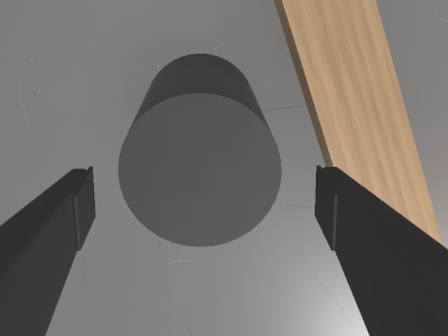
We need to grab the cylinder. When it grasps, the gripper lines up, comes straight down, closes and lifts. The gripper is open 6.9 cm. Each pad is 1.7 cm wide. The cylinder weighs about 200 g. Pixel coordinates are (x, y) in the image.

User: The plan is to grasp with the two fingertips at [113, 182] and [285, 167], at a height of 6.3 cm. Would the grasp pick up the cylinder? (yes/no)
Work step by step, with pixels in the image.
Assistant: Way in: clear.
The fingers overlap it by 2.4 cm from their tips.
Width at the pads: 5.5 cm
Once gripped, the pads press on it about 5° from head-on.
Weight: about 200 g
Center of mass: [199, 133], 1.1 cm horizontally from the middle of where it's gripped
The pads can hold that.
Answer: yes
